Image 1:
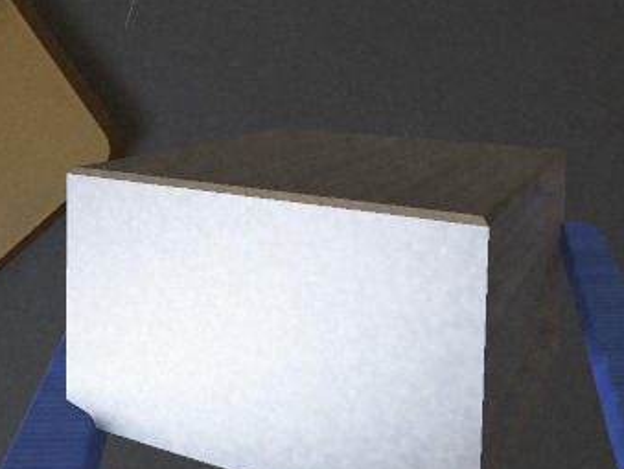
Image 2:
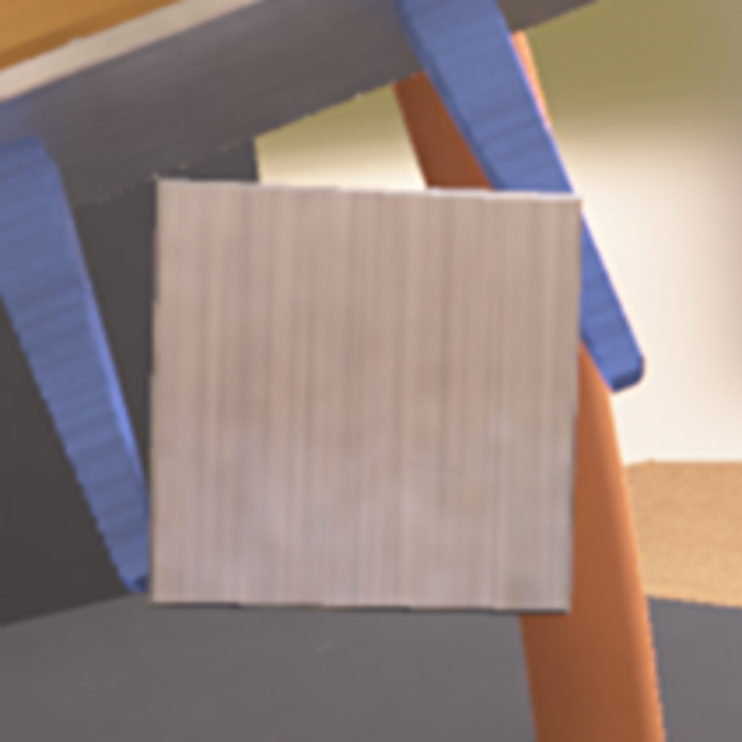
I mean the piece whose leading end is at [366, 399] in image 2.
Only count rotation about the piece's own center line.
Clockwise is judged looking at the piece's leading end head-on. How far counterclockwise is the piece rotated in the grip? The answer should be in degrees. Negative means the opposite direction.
-24.2
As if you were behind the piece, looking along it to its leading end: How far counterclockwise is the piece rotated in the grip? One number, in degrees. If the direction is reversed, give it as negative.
24.2
